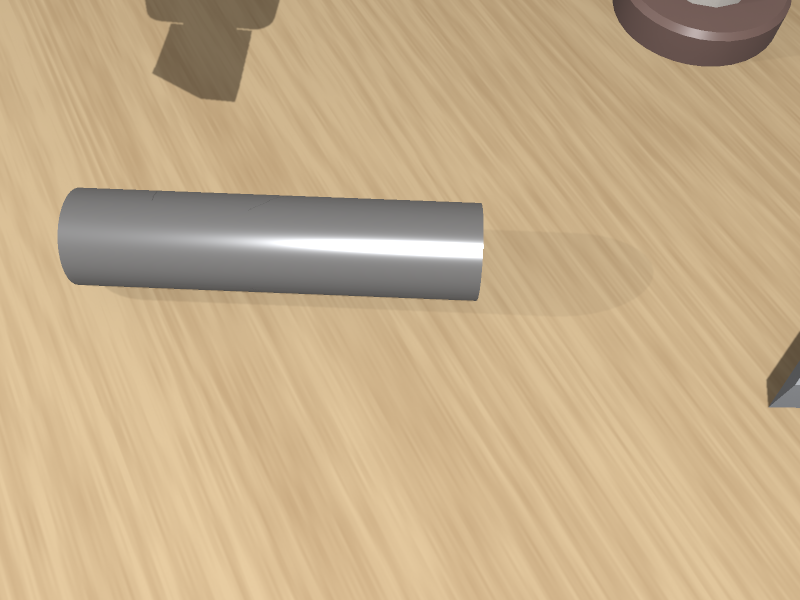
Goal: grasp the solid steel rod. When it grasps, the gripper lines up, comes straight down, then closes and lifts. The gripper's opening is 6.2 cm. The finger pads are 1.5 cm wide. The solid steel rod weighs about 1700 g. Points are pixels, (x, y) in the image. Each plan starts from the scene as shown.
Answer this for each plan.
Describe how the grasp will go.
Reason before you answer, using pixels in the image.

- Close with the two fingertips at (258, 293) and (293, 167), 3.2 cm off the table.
Way in: clear.
The fingers overlap it by 0.8 cm from their tips.
They meet a corner or a slope.
That's too steep for friction to hold.
Answer: It slips out of the fingers as they lift.

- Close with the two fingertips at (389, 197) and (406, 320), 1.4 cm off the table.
Way in: clear.
The fingers overlap it by 2.6 cm from their tips.
Width at the pads: 4.3 cm
Once gripped, the pads press on it about 10° from head-on.
Weight: about 1700 g
Center of mass: (278, 244), 5.0 cm horizontally from the middle of where it's gripped
That's more twist than the pads can resist.
Answer: It swings in the fingers, since they grip too far from its center of mass.
